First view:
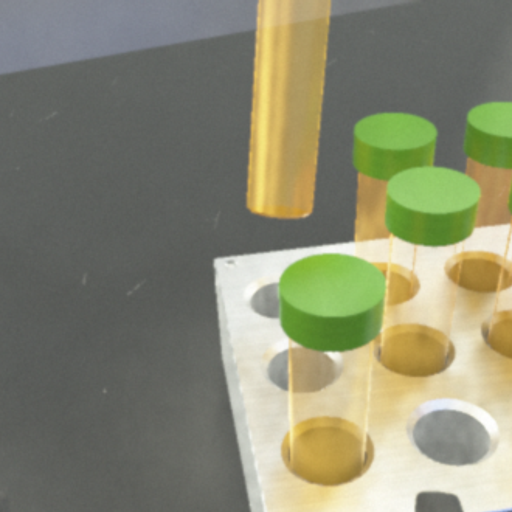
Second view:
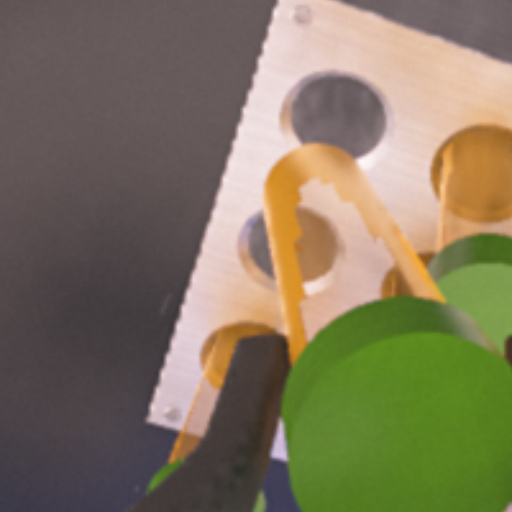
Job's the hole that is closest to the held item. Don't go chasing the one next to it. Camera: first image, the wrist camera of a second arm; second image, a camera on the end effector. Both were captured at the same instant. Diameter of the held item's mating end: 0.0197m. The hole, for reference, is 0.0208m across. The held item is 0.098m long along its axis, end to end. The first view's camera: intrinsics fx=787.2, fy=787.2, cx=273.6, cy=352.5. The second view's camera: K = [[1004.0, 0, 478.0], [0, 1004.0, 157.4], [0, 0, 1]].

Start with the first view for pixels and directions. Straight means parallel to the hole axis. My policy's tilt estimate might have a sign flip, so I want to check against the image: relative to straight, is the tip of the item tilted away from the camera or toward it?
The tip is tilted toward the camera.
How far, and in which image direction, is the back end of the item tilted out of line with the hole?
5° to the right
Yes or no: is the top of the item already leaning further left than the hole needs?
no
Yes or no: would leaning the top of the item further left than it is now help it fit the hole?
yes
